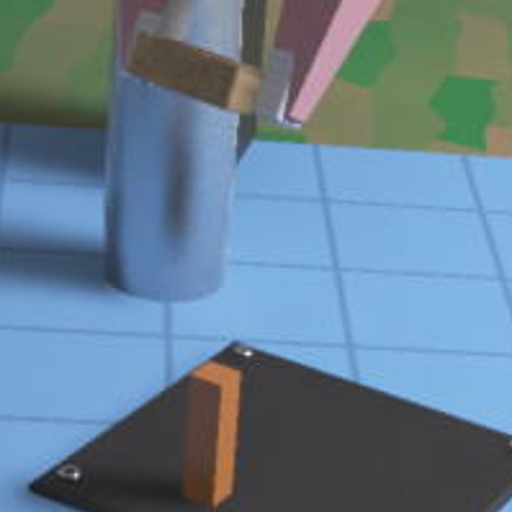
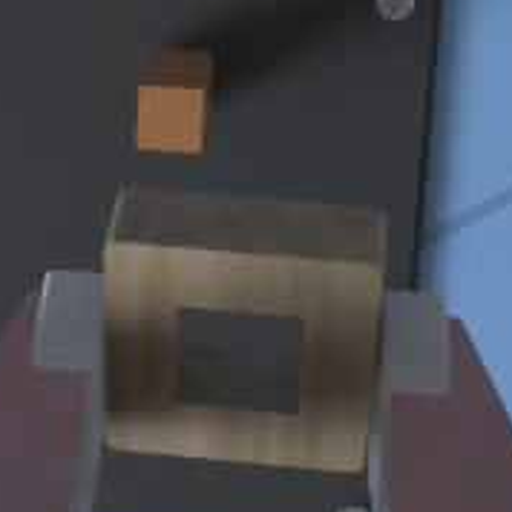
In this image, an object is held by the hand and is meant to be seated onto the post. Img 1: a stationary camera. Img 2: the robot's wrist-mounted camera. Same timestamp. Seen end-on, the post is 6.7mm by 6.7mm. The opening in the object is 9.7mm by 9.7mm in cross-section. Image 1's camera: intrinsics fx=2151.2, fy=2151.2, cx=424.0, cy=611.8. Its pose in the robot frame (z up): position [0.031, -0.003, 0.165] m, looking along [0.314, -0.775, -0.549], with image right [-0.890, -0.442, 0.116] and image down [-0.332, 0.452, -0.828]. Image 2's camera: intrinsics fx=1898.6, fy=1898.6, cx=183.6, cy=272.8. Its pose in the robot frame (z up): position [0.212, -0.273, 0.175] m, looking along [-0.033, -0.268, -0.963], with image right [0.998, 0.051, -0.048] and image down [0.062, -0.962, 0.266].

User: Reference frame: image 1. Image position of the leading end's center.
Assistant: (202, 98)

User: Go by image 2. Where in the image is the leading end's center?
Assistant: (247, 301)

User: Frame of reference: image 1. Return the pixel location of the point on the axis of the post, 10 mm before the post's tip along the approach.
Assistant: (219, 323)

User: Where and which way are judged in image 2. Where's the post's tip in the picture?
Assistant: (169, 119)

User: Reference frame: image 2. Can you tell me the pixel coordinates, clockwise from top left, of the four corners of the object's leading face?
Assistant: (119, 183), (388, 206), (367, 411), (119, 387)

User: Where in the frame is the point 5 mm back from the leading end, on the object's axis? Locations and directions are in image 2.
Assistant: (241, 340)

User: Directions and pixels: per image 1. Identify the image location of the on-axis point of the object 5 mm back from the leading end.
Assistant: (211, 69)

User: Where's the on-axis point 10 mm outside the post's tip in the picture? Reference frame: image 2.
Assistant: (164, 138)

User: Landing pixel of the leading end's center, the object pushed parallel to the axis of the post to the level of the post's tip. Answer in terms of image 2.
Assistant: (255, 170)

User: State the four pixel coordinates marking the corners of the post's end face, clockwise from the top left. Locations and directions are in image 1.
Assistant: (190, 374), (209, 361), (240, 371), (221, 385)

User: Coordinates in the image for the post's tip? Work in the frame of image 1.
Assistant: (215, 373)

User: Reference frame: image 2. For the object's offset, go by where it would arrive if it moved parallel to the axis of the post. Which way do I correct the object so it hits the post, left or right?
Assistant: left

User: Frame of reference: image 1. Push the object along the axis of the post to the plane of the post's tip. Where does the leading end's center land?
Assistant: (187, 348)

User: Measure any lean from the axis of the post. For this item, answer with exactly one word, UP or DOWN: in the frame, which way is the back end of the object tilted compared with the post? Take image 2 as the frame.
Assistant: DOWN

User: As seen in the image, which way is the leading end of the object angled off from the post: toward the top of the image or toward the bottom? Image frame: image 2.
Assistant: top

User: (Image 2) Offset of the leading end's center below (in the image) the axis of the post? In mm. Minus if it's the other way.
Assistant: 5.4

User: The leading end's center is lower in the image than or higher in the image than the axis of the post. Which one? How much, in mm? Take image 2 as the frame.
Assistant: Lower, 5.4 mm

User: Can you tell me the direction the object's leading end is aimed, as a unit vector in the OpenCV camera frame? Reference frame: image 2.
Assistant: [0.12, -0.60, 0.79]

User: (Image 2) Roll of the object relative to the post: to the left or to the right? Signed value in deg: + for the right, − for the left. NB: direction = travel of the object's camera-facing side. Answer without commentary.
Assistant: 0

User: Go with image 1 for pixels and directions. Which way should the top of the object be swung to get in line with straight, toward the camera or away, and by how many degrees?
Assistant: Toward the camera, 17°
